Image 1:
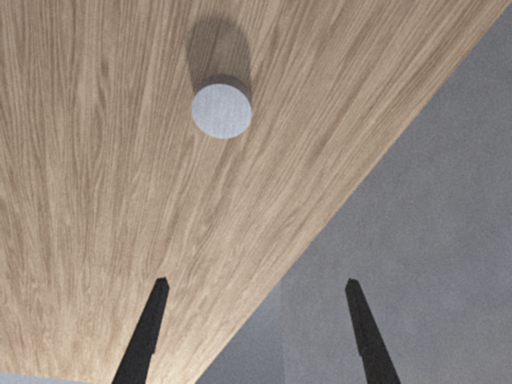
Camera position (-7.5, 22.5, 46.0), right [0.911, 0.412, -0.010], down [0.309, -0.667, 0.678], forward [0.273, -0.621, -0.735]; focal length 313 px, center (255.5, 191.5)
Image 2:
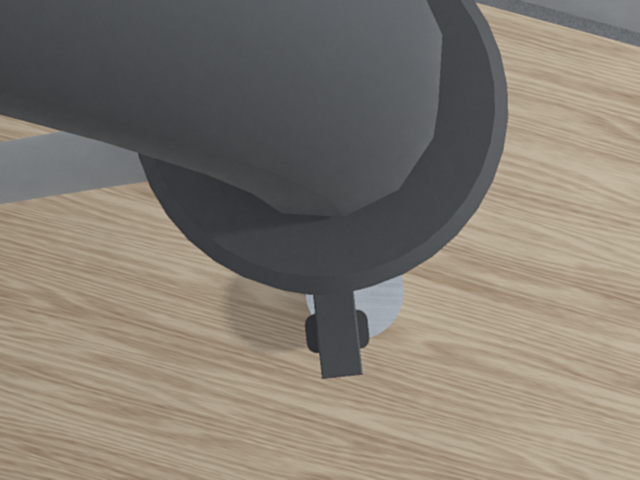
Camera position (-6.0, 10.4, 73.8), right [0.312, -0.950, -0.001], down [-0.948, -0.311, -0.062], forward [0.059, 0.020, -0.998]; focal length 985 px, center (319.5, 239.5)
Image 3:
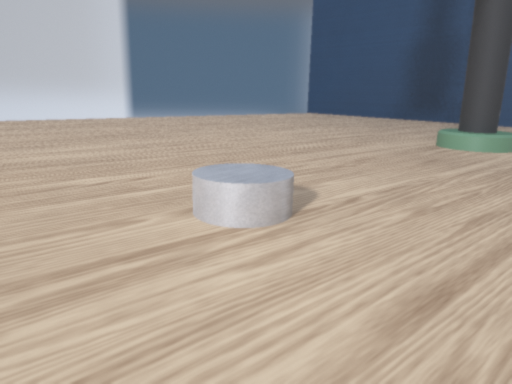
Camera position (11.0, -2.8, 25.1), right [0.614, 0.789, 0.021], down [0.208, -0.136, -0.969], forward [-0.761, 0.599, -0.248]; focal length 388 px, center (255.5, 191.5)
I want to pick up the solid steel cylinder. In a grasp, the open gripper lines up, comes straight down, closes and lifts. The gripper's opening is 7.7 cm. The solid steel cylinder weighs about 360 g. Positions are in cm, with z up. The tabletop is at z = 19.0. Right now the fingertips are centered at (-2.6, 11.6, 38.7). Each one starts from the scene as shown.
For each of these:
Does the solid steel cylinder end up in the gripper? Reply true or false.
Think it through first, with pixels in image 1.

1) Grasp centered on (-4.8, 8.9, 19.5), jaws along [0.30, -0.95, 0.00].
Open fingertips: (222, 139) and (226, 61)
Their height above the table: 0.5 cm
Way in: clear.
The fingers overlap it by 1.6 cm from their tips.
Width at the pads: 5.1 cm
Once gripped, the pads press on it head-on.
Weight: about 360 g
Center of mass: (222, 107), 0.1 cm horizontally from the middle of where it's gripped
The pads can hold that.
Answer: true

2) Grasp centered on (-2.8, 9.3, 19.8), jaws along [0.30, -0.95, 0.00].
Open fingertips: (242, 145) and (250, 68)
Their height above the table: 0.8 cm
Way in: clear.
The fingers overlap it by 1.4 cm from their tips.
They meet a corner or a slope.
That's too steep for friction to hold.
Answer: false
